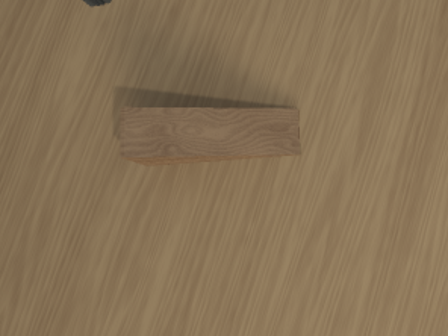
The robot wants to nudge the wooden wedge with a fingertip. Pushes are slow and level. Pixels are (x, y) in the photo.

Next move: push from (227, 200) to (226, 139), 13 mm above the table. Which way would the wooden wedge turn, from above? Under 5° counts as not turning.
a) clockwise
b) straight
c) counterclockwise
c
